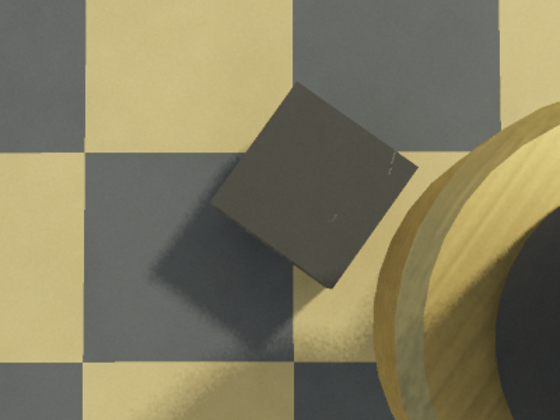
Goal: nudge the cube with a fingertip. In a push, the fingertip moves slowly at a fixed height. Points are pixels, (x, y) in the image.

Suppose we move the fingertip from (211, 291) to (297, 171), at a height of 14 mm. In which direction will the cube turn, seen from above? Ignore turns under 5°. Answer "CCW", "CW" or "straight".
CW
